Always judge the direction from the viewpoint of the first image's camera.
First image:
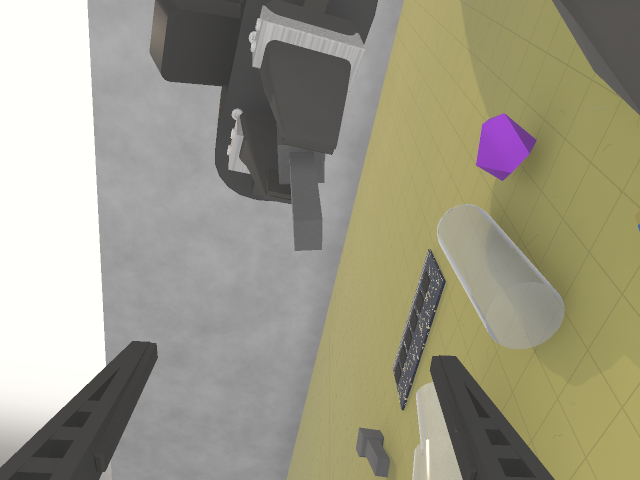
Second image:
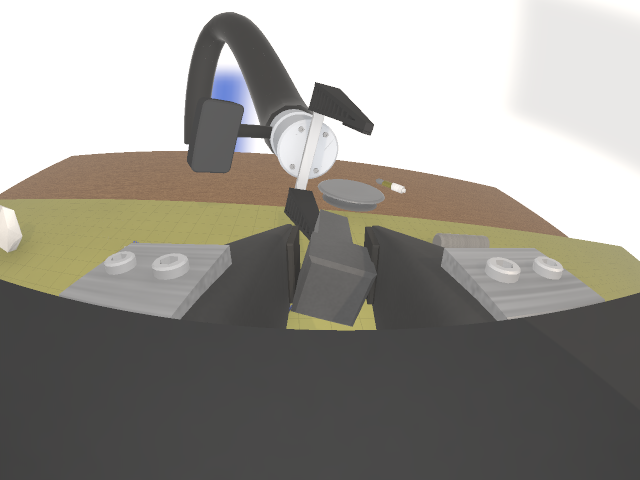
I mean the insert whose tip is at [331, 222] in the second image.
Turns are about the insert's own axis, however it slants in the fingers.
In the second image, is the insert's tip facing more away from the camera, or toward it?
Away

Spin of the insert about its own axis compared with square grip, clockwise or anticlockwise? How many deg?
Anticlockwise, 17 deg

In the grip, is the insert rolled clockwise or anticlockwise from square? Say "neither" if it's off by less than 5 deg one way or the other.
Anticlockwise
